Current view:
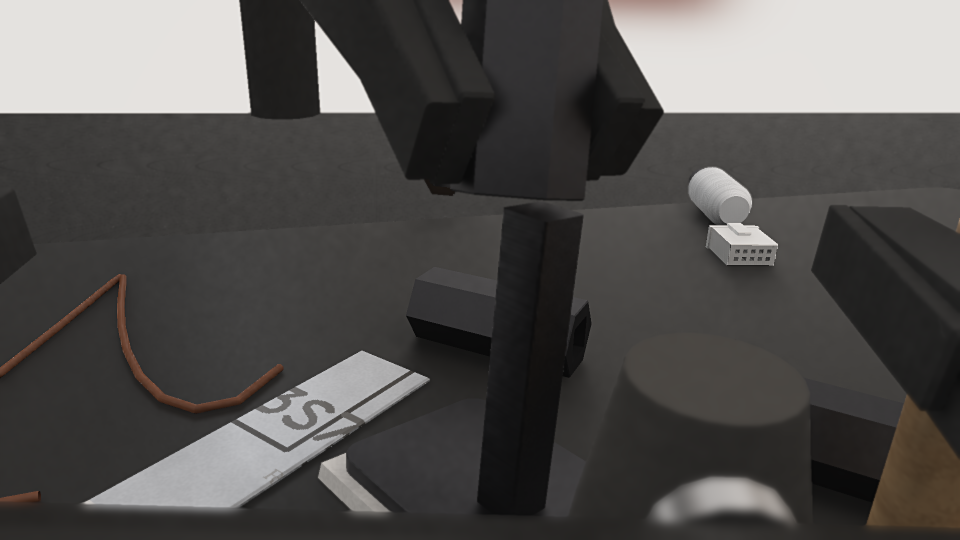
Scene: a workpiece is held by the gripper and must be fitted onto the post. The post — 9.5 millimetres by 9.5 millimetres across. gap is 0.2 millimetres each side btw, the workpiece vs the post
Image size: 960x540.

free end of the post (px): (543, 211)
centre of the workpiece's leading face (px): (516, 195)
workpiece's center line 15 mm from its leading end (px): (524, 97)
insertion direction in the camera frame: [-0.08, 0.94, 0.33]
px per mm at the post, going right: 6.3
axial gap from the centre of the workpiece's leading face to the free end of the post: 2.6 mm
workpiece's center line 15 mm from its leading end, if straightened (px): (525, 97)
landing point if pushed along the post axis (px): (514, 211)
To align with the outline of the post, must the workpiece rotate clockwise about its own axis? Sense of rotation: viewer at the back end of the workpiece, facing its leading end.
no
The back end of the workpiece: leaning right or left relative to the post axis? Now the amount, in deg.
left, 1°
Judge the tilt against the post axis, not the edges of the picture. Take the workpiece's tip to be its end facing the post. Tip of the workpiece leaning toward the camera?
Yes
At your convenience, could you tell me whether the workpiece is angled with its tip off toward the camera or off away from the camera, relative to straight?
Toward
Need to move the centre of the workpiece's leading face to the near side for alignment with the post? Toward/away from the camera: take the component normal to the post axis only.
no
